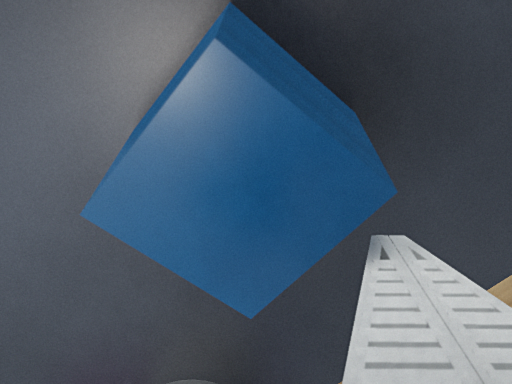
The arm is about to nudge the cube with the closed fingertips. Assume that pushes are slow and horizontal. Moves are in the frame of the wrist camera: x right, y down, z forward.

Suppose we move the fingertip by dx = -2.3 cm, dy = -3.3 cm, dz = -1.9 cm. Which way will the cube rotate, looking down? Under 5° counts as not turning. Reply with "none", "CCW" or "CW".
CCW

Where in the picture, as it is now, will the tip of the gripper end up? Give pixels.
(292, 83)

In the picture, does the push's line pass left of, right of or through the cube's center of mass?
Right of it

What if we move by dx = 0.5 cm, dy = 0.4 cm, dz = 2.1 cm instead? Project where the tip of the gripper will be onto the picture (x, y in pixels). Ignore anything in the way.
(380, 251)

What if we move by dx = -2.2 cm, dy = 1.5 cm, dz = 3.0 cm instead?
(282, 284)
